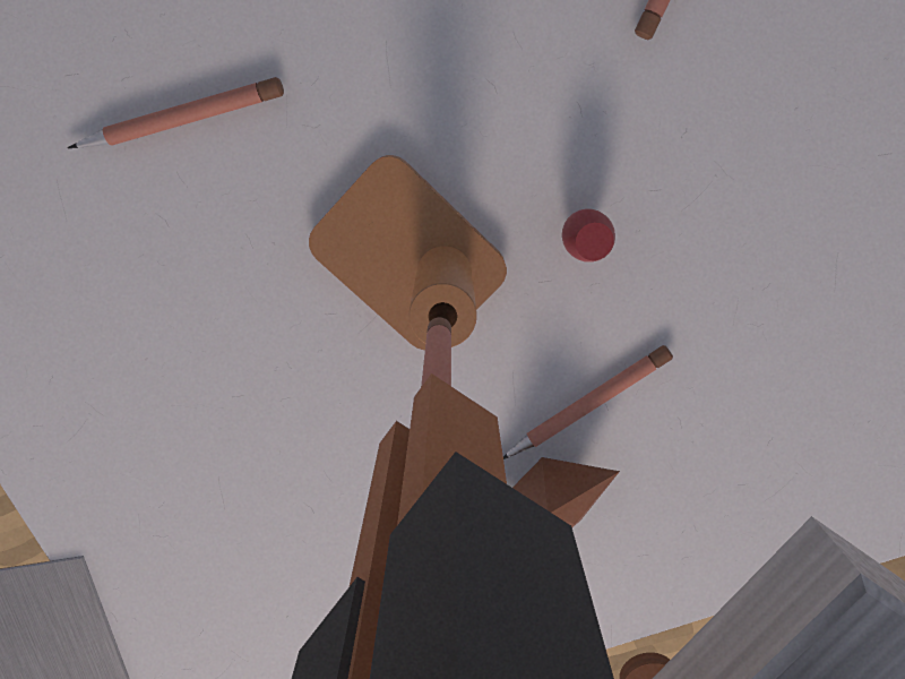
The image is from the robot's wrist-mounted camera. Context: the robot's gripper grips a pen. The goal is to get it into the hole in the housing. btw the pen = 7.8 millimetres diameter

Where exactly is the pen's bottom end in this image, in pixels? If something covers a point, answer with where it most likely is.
(439, 328)
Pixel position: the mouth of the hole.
(442, 316)
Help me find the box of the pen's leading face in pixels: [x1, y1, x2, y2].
[430, 319, 448, 336]
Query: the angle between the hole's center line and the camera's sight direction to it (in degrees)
16 degrees
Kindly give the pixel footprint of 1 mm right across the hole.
2.9
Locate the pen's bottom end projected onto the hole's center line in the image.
(442, 329)
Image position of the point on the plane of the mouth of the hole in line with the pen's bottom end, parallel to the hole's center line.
(440, 314)
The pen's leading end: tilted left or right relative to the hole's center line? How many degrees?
0 degrees
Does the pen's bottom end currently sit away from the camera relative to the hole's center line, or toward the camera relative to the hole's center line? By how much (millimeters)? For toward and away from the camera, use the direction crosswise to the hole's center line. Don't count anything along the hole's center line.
toward, 1 mm
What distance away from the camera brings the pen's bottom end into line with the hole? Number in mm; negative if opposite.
1
